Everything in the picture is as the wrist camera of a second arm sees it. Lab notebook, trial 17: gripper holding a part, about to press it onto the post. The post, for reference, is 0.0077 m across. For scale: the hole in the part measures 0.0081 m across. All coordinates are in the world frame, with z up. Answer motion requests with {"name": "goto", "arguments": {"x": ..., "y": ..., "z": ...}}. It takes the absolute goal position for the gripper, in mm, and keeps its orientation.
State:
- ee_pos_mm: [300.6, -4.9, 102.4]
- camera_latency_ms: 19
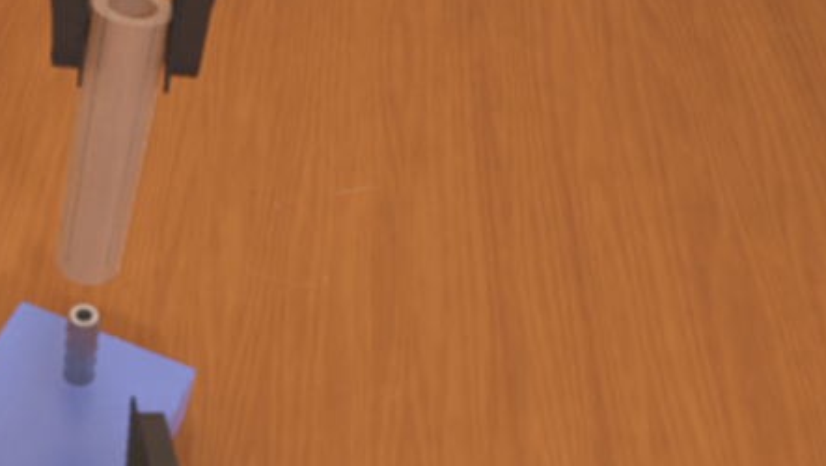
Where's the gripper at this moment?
[300.6, -4.9, 102.4]
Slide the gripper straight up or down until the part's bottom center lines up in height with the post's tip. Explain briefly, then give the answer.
Now at [300.6, -4.9, 102.4]
Move by [0.0, 0.0, -17.3]
x: 300.6 + 0.0 = 300.6
y: -4.9 + 0.0 = -4.9
z: 102.4 - 17.3 = 85.1
Answer: {"name": "goto", "arguments": {"x": 300.6, "y": -4.9, "z": 85.1}}
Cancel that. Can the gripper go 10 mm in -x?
{"name": "goto", "arguments": {"x": 290.6, "y": -4.9, "z": 102.4}}
